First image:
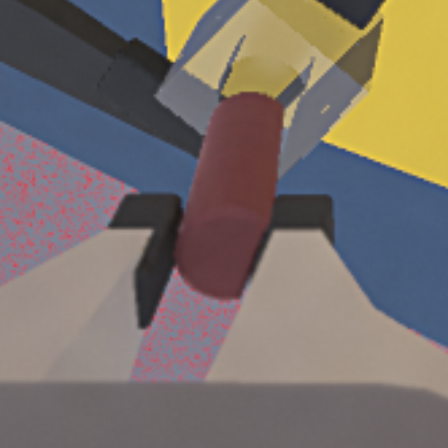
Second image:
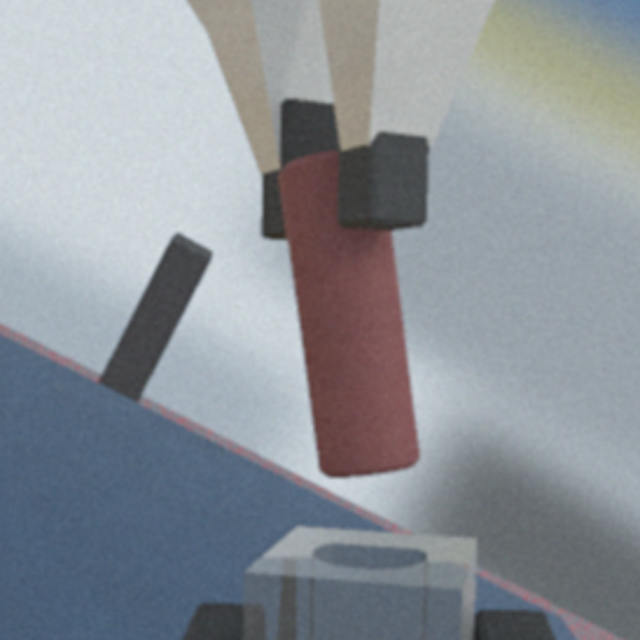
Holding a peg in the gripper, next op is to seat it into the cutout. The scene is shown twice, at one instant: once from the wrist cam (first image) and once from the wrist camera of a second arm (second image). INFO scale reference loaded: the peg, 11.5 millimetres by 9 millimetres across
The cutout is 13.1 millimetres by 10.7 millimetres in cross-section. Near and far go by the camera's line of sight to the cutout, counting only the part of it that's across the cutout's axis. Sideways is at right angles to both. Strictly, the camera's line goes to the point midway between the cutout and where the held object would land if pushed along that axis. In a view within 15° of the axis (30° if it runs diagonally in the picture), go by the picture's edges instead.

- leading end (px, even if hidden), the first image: [250, 127]
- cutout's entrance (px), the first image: [262, 95]
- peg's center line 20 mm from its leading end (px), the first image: [238, 195]
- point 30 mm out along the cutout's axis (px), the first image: [216, 213]
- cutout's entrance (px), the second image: [369, 554]
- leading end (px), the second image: [370, 471]
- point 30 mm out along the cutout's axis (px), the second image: [375, 285]
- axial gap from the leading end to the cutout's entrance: 9.5 mm
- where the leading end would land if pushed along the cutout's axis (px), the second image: [368, 553]
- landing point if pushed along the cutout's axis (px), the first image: [262, 94]
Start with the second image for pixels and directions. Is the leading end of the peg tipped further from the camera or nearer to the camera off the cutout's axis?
nearer
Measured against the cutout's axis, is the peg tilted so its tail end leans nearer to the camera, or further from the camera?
further
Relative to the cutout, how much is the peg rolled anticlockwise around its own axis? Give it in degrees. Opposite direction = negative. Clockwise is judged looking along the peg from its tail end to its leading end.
+19.3
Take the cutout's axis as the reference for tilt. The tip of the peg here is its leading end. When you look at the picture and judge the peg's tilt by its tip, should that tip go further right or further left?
The tip should go further left.
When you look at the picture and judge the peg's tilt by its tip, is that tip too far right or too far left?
The tip is too far right.
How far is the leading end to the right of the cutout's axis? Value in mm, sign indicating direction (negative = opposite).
-0.1
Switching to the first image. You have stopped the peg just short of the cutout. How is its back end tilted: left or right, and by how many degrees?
Right, 4.5°
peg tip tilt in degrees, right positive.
-4.5
